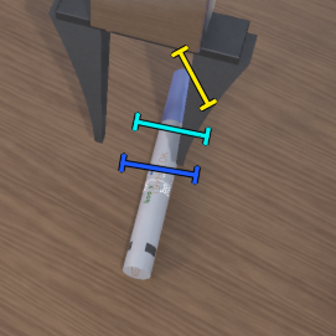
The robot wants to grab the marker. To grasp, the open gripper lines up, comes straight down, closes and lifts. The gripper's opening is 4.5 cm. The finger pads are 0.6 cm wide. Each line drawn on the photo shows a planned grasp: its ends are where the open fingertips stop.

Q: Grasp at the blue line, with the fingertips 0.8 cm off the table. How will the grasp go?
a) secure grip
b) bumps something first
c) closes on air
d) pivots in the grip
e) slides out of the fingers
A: a
